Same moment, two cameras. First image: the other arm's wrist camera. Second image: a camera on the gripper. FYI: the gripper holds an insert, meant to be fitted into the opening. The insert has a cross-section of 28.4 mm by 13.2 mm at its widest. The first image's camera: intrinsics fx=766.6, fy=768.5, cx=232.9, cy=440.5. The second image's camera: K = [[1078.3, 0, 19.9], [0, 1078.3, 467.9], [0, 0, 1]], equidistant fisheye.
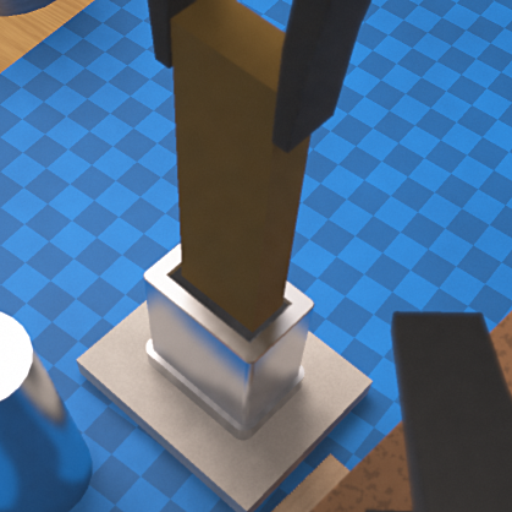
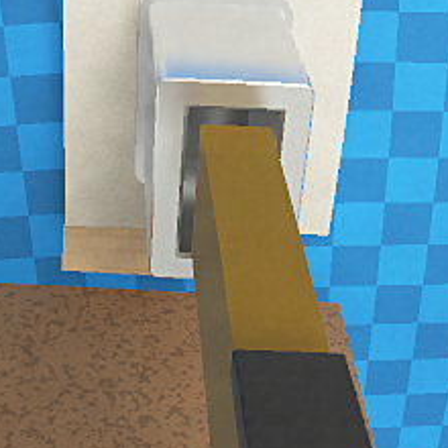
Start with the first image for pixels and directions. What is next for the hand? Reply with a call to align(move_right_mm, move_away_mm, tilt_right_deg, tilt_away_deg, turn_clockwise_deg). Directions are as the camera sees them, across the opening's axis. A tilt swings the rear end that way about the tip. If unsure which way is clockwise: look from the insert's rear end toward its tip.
align(-1.0, 0.4, 0, 0, 0)
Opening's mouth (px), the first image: (228, 289)
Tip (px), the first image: (231, 290)
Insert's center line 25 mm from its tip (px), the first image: (235, 234)
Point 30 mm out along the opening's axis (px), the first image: (232, 221)
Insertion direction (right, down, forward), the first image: [-0.03, 0.40, 0.91]
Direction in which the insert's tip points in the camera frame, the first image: [-0.04, 0.40, 0.91]
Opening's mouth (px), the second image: (228, 186)
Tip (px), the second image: (229, 191)
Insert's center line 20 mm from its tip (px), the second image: (240, 247)
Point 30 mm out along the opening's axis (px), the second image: (243, 274)
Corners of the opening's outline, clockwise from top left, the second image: (188, 108), (281, 113), (264, 257), (179, 254)
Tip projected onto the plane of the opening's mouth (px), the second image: (229, 190)
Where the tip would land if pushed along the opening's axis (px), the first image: (231, 290)
